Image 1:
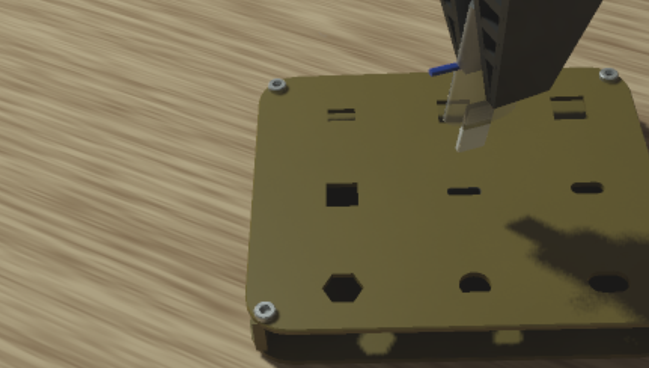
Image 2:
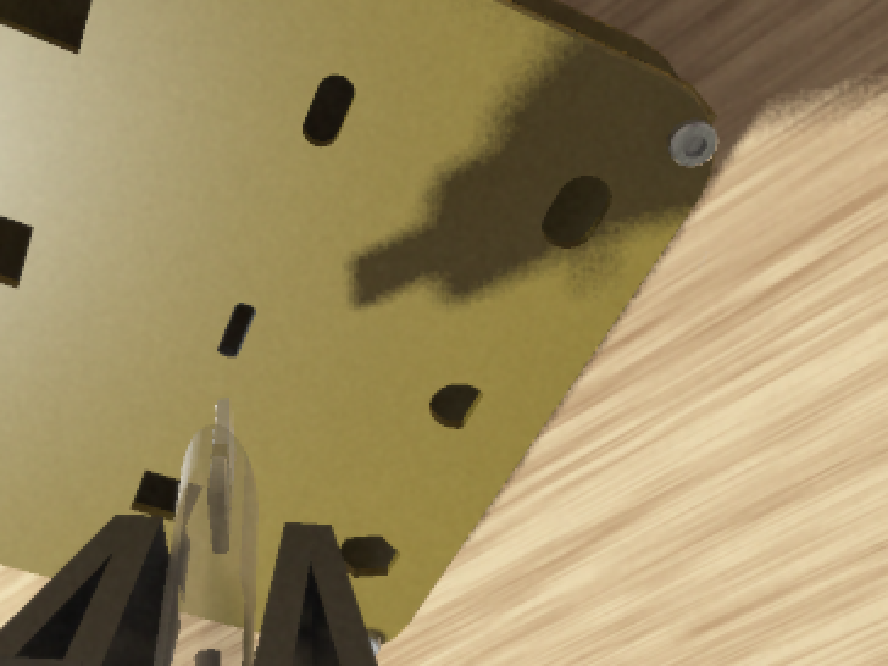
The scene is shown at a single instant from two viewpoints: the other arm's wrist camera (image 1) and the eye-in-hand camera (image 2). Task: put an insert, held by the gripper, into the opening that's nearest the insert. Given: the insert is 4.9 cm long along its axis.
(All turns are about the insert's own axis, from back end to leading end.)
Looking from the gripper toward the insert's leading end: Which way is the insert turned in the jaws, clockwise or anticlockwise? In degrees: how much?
0 degrees
